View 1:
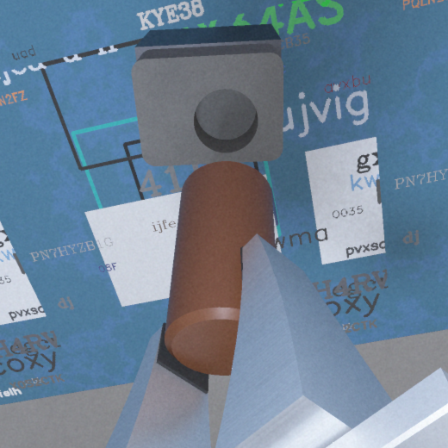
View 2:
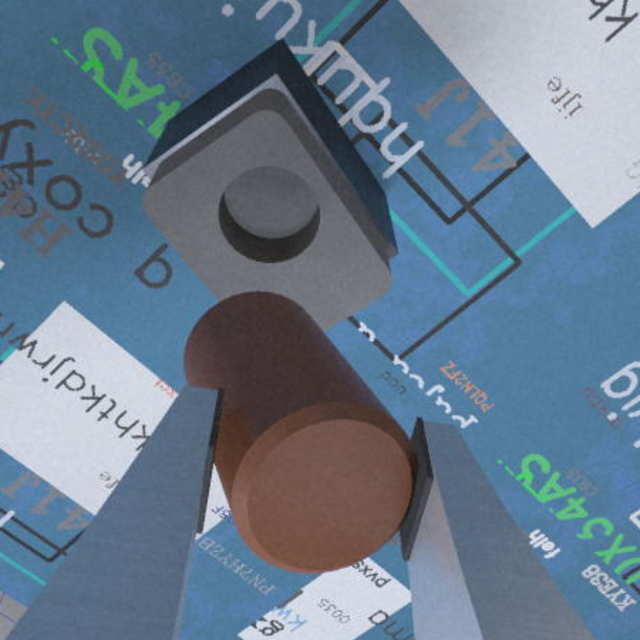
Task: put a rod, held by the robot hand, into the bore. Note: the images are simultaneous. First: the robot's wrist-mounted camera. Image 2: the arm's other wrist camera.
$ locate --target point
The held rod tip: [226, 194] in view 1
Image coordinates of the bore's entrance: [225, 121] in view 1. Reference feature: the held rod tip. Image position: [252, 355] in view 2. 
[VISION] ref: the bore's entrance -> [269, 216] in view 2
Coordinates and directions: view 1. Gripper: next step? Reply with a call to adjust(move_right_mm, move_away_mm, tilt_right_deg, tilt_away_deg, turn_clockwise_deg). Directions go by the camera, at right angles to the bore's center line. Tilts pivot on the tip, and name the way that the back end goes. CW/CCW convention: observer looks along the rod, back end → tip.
adjust(-0.1, -0.1, 1, -17, 0)
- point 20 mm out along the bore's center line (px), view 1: [226, 134]
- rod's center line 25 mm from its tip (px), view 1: [225, 247]
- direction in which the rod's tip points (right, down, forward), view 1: [0.02, -0.74, 0.68]
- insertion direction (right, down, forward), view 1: [0.00, -0.51, 0.86]
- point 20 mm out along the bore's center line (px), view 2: [266, 241]
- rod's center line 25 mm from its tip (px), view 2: [278, 402]
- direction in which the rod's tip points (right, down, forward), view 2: [-0.26, -0.37, 0.89]
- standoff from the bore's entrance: 85 mm
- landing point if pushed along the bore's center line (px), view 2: [269, 215]
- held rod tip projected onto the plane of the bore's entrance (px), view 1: [226, 122]
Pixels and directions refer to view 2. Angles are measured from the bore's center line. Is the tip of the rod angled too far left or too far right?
Too far left
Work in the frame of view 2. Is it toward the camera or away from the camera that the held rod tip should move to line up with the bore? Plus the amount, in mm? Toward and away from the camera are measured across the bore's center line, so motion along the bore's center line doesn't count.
0 mm
